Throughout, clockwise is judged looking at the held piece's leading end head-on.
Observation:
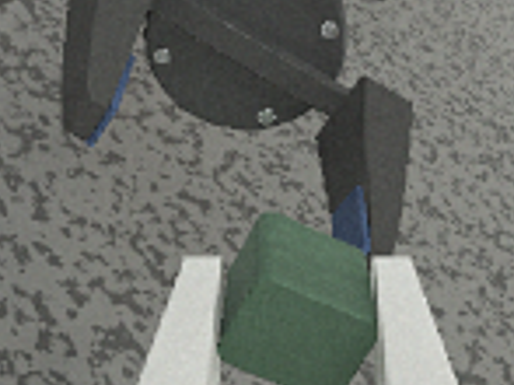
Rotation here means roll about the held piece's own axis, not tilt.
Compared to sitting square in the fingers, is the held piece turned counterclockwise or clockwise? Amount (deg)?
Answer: Counterclockwise, 27°
